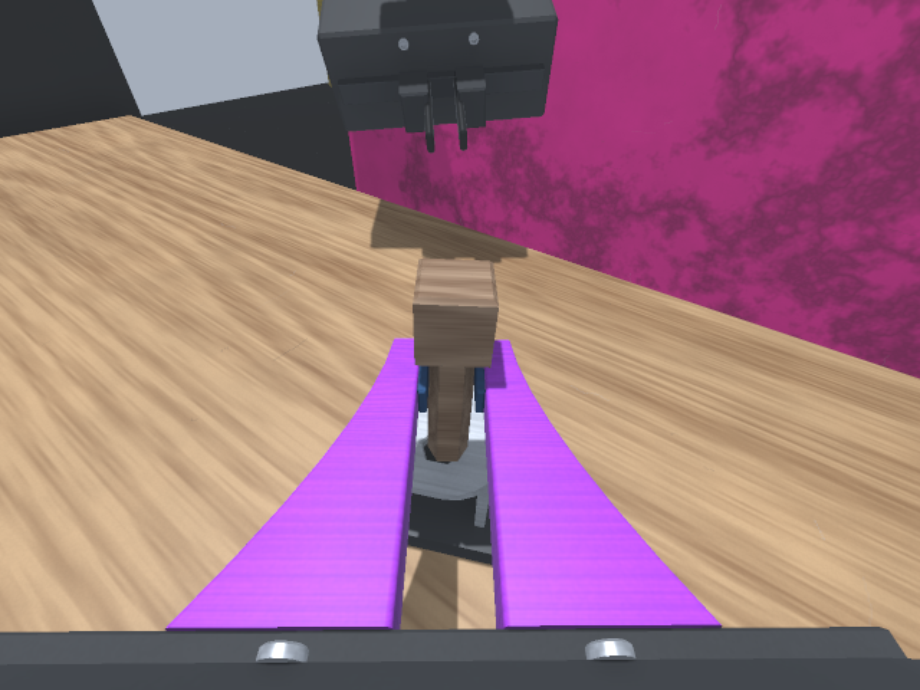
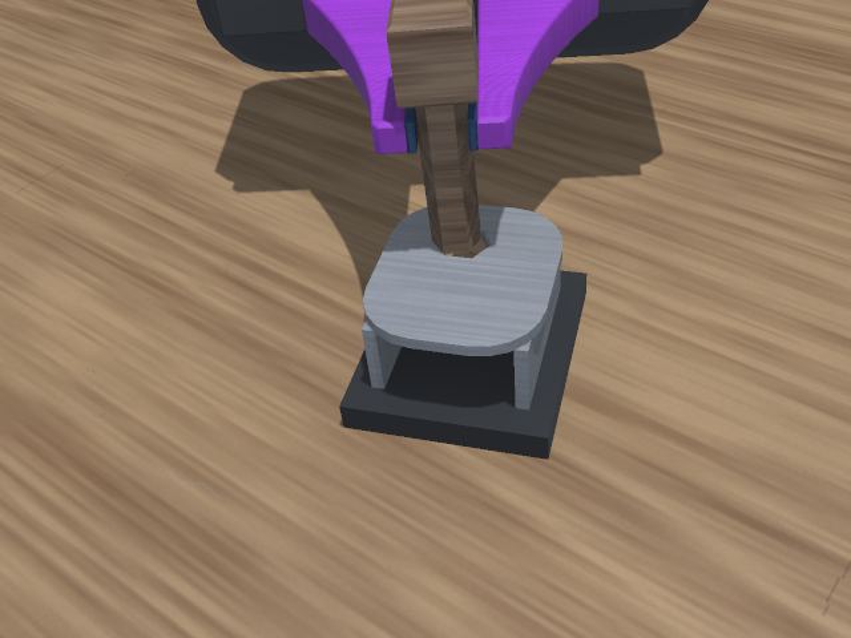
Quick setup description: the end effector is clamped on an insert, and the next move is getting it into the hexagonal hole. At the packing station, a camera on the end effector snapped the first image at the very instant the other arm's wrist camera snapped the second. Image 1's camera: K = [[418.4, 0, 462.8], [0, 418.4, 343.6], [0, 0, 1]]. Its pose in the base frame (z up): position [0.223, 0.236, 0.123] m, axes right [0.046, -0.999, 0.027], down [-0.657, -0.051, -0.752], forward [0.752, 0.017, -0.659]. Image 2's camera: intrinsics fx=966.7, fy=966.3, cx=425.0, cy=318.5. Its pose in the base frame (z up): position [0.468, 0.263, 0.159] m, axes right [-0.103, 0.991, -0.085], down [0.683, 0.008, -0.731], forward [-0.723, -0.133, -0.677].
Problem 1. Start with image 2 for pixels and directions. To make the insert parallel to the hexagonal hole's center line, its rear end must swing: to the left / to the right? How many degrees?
1.5 degrees right
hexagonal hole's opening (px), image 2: (464, 241)
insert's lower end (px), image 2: (456, 239)
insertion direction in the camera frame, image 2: [0.08, 0.73, 0.68]
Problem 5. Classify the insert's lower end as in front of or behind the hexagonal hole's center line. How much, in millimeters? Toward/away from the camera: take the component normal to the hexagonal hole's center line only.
0.5 mm behind
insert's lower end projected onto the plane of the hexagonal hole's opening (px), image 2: (456, 240)
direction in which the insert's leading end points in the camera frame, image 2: [0.11, 0.73, 0.67]
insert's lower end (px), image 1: (447, 446)
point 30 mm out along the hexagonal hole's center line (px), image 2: (455, 128)
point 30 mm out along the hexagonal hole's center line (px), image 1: (440, 372)
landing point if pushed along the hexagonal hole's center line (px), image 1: (447, 447)
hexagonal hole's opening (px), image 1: (441, 445)
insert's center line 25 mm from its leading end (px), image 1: (450, 387)
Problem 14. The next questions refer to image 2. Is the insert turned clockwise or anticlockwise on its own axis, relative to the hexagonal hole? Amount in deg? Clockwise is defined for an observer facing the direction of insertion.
12.8 degrees anticlockwise
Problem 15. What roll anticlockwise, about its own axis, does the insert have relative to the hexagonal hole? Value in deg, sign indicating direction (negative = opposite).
12.8
